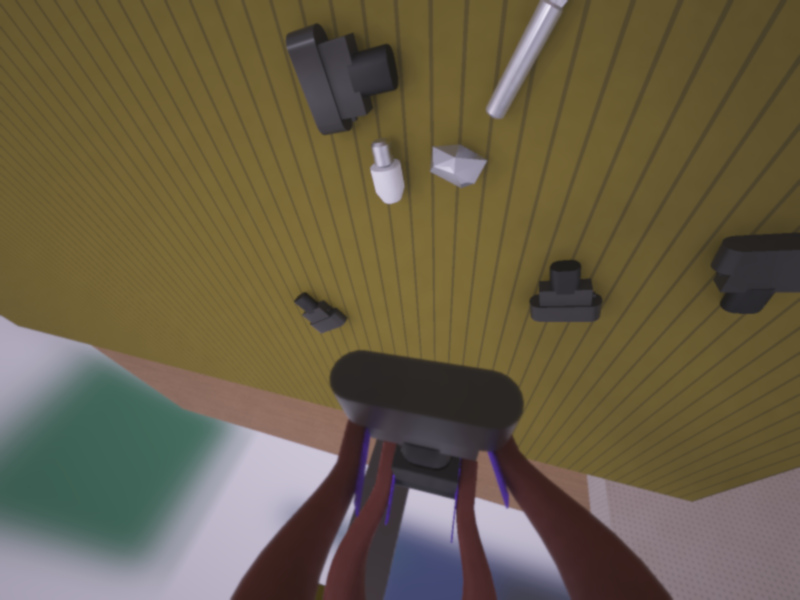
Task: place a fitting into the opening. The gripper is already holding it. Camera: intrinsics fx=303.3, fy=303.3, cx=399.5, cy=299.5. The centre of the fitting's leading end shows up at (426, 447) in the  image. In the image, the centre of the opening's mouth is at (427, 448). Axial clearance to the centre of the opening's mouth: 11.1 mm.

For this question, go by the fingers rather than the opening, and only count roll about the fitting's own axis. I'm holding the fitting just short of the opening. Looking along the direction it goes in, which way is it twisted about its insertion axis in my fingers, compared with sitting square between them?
Clockwise
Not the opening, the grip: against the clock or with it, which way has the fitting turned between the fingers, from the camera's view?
with
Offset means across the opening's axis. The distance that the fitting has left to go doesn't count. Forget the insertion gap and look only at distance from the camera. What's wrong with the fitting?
Too close to the camera.
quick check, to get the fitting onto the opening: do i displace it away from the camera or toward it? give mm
away from the camera, 3 mm
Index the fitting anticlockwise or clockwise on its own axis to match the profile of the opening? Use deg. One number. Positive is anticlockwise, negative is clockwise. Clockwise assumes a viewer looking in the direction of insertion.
0
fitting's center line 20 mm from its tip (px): (424, 427)
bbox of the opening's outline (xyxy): [403, 430, 452, 468]
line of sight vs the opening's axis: 16°
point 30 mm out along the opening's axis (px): (425, 419)
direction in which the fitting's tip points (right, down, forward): [0.09, 0.67, 0.74]
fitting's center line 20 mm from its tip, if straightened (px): (424, 427)
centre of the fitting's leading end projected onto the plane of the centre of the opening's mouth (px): (427, 457)
